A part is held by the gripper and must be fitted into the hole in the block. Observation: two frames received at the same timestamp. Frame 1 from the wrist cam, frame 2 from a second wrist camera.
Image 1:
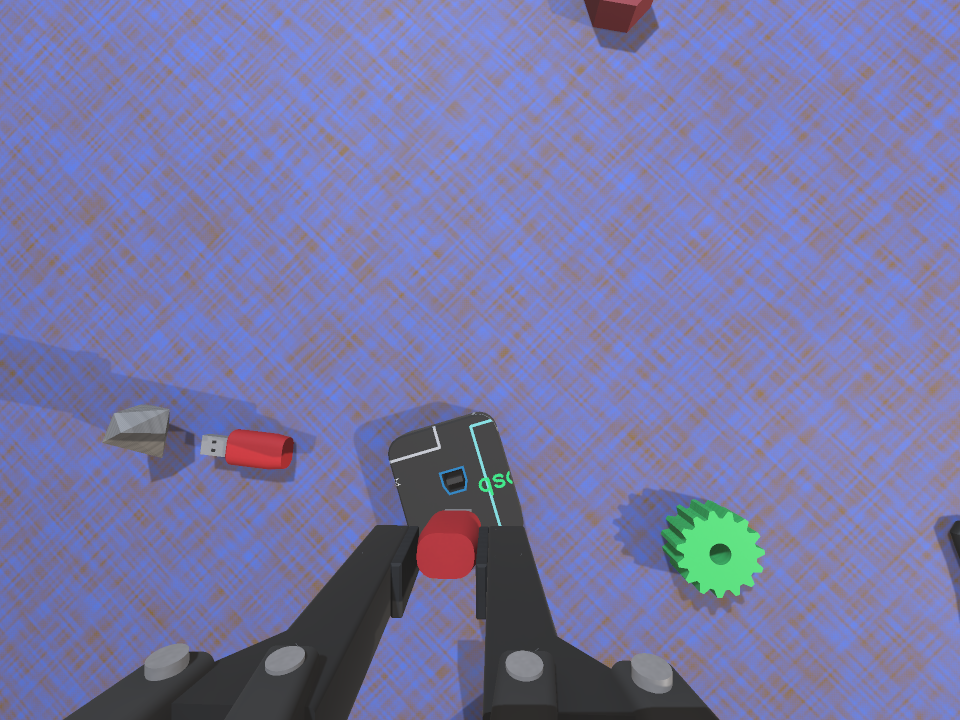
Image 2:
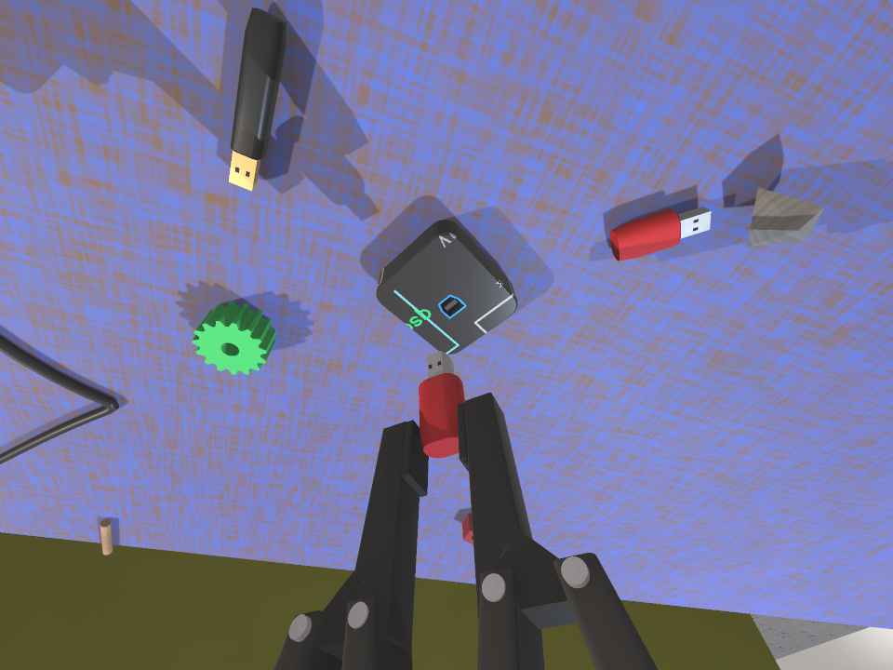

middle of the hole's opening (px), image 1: (454, 481)
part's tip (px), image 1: (458, 521)
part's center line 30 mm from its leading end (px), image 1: (448, 548)
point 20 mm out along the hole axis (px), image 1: (448, 494)
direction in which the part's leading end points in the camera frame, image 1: [0.04, 0.15, 0.99]
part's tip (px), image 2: (438, 359)
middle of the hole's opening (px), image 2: (451, 306)
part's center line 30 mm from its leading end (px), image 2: (444, 431)
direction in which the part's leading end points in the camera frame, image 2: [-0.06, -0.70, 0.71]
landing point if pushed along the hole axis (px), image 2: (436, 304)
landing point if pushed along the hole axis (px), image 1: (467, 490)

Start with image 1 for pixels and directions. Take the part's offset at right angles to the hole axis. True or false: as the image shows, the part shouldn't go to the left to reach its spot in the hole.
False

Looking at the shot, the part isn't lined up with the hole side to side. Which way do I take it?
Left

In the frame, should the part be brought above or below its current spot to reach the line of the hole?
Above

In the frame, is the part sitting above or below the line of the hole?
Below

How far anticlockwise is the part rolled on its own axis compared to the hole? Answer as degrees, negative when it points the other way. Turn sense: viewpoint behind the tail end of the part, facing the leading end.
-16

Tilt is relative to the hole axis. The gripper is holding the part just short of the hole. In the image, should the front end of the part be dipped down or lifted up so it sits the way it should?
up

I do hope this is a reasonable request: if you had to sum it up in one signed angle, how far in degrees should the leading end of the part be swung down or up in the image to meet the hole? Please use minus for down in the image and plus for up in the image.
+6°
